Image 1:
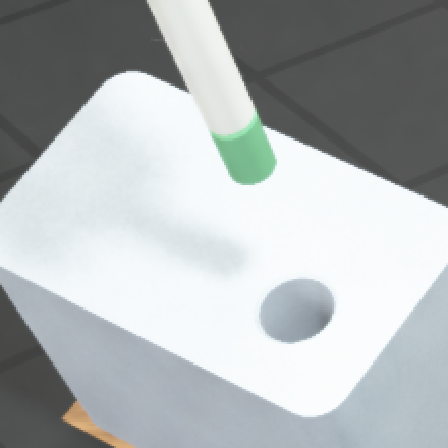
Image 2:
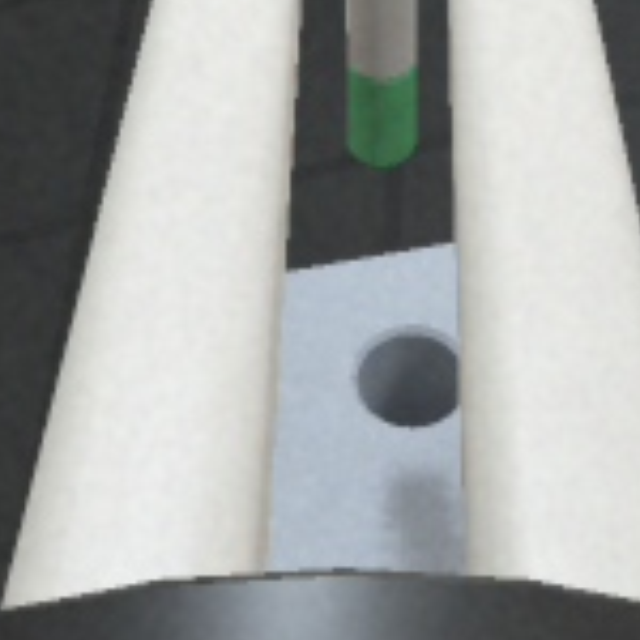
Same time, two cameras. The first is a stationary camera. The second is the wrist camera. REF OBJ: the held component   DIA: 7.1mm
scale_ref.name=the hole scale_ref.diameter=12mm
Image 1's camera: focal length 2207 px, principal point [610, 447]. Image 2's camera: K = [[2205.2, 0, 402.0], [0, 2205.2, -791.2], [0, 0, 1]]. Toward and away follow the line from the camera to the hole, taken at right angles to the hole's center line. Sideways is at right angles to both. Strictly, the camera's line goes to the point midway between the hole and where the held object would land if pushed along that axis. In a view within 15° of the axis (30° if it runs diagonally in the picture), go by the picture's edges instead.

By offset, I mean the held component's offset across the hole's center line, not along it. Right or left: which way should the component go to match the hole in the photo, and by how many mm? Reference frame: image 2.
Right, 3.2 mm
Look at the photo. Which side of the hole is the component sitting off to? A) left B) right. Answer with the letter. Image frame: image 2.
A
